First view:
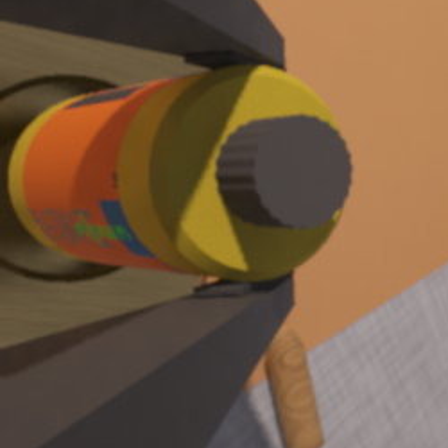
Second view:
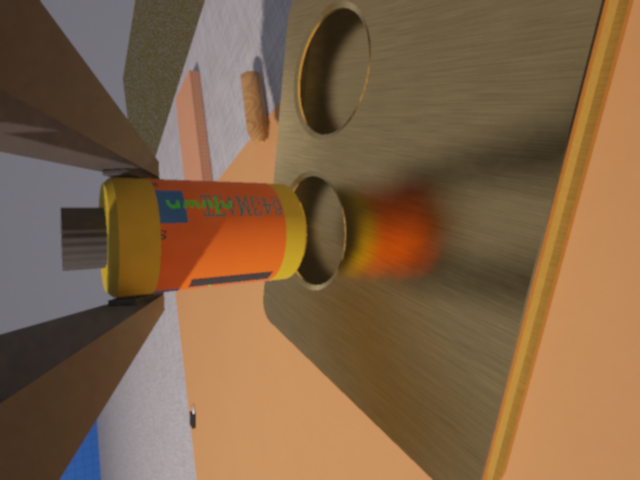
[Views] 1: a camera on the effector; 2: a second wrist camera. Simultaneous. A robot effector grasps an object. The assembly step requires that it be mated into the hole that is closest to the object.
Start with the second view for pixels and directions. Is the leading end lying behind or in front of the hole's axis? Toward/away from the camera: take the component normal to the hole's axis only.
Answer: Behind

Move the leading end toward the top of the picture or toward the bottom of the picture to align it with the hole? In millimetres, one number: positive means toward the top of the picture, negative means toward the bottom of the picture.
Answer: 0

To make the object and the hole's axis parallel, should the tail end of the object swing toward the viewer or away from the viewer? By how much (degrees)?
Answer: 0°
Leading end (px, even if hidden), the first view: (105, 177)
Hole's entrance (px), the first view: (78, 177)
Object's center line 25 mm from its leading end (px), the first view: (154, 176)
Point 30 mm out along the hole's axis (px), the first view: (133, 175)
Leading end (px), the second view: (283, 231)
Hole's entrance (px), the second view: (309, 230)
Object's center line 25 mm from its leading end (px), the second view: (228, 233)
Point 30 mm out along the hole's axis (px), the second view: (245, 233)
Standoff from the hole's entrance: 12 mm
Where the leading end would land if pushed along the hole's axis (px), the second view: (307, 230)
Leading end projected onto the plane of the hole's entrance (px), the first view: (84, 178)
